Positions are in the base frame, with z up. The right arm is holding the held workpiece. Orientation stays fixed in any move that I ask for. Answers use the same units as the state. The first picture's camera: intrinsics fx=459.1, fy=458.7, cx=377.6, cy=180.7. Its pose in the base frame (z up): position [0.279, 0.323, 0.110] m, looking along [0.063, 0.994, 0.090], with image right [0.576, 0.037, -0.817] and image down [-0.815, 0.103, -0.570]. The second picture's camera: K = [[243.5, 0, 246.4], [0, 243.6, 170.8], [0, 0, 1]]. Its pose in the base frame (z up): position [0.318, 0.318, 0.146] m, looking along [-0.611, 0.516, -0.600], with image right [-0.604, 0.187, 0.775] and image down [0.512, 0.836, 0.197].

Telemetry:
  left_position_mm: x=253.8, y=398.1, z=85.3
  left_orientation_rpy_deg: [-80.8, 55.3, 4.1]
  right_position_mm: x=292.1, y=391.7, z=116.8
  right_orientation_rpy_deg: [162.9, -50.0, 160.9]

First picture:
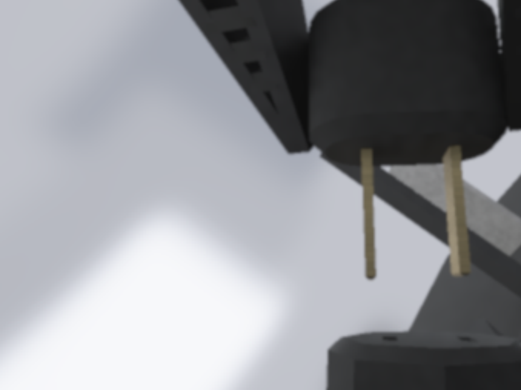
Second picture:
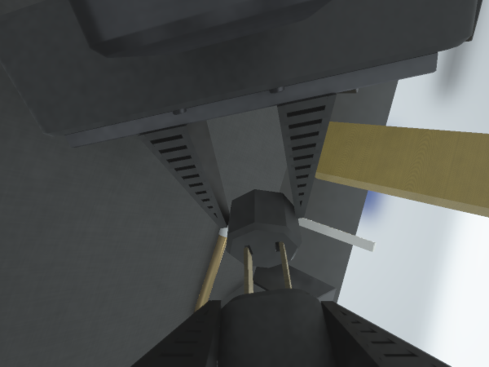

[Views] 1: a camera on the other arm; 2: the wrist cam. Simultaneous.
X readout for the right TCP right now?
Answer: 292.1 mm
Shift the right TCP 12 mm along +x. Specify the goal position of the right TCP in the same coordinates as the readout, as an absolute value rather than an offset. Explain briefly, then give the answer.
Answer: Now at x=292.1, y=391.7, z=116.8
Move by x=12.0, y=0.0, z=0.0
x: 292.1 + 12.0 = 304.1
y: 391.7 + 0.0 = 391.7
z: 116.8 + 0.0 = 116.8
Answer: x=304.1, y=391.7, z=116.8
